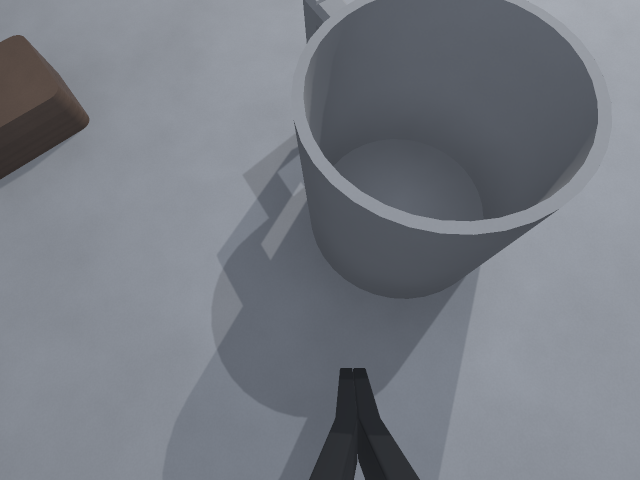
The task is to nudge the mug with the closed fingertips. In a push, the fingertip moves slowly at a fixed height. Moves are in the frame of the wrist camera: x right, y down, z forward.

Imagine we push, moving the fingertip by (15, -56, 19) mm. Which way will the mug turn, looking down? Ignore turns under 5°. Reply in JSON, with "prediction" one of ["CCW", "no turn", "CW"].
{"prediction": "no turn"}
